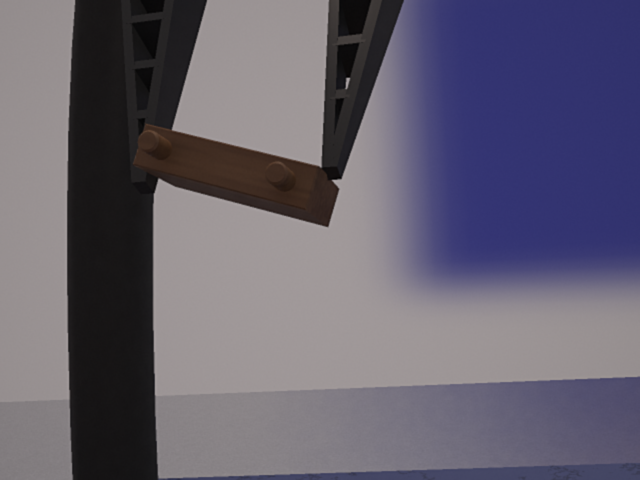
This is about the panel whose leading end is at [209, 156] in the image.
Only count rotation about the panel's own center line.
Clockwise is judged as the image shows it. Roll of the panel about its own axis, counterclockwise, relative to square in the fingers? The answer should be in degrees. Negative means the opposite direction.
-18
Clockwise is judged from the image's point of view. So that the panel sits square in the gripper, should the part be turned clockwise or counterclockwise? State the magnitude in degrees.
counterclockwise, 18°
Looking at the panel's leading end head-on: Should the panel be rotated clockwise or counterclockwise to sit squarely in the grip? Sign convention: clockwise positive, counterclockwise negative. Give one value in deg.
-18
